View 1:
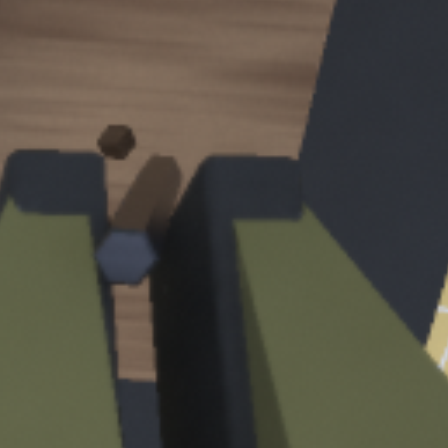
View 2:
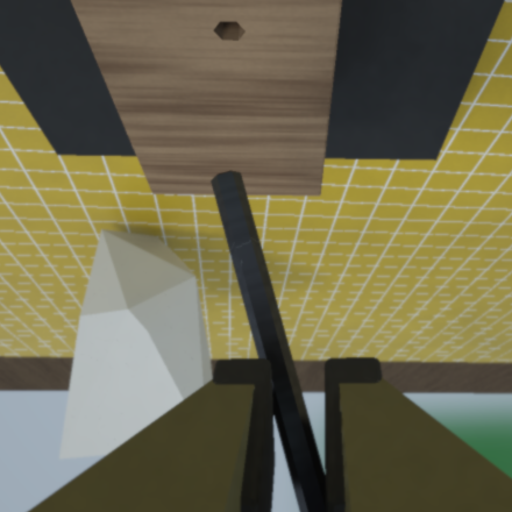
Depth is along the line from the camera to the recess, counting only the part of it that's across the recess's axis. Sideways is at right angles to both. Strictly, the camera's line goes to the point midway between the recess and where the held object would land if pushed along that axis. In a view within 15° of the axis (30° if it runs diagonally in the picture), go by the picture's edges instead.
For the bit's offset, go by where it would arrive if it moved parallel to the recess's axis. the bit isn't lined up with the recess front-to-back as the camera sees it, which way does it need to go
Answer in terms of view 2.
forward, toward the camera

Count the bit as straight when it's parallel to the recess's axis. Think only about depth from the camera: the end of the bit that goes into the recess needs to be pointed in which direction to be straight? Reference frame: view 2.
Away from the camera

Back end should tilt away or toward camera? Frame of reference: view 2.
toward

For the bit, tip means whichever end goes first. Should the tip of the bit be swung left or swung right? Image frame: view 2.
It should be swung right.
